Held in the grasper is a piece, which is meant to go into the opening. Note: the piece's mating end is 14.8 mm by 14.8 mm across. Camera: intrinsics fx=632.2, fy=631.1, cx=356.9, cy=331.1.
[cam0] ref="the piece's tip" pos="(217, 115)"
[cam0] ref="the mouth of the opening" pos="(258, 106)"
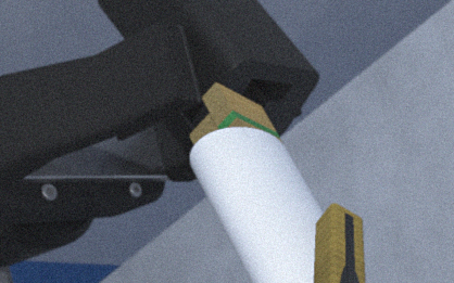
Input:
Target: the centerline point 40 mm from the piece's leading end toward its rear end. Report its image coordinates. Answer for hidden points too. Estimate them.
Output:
(295, 258)
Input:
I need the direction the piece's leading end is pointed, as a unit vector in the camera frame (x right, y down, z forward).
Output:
[-0.47, -0.83, 0.30]
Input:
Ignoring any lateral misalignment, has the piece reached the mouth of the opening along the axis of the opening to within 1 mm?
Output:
no
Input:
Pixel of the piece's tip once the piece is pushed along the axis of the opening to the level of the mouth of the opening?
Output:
(187, 77)
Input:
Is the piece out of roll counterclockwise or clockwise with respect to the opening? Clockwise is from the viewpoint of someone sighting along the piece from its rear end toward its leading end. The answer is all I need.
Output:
clockwise
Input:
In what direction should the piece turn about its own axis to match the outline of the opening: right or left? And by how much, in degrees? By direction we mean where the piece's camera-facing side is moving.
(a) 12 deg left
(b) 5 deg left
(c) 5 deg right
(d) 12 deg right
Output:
a
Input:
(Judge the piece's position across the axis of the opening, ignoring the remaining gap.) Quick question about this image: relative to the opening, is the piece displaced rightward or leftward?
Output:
It's displaced leftward.
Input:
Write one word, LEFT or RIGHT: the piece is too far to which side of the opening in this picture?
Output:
LEFT
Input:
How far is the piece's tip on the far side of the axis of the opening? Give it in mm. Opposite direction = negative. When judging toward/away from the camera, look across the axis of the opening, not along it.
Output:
-27.2
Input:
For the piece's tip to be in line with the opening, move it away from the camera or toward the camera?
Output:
away
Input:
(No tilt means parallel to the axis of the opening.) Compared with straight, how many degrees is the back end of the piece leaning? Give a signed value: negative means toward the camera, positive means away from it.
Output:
-7°
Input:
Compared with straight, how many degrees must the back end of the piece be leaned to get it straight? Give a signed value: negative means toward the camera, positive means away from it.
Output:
+7°
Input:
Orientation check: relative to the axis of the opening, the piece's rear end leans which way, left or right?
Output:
left
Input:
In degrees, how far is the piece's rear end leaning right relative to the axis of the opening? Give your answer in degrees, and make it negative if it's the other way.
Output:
-7
